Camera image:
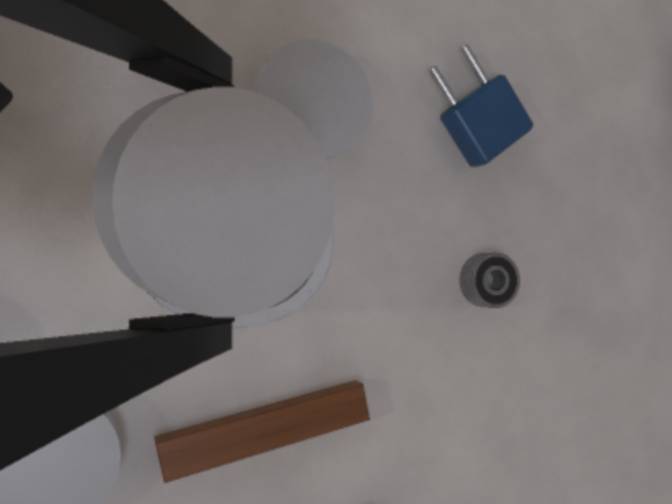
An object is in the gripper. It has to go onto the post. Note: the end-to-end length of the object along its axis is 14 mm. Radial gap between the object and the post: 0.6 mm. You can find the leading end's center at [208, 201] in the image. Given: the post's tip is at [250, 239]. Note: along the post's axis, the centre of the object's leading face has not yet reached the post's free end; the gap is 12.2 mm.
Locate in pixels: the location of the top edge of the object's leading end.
[213, 93]

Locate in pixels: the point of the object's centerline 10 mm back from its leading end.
[227, 203]

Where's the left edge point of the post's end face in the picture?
[158, 237]

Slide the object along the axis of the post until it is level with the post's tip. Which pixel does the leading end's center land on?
[202, 205]

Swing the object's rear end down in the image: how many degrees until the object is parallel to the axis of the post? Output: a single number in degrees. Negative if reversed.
-7

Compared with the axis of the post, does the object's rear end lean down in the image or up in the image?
down

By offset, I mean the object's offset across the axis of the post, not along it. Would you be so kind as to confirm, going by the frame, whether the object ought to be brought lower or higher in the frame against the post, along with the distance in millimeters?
Lower, 7.5 mm

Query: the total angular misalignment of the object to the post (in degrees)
17°
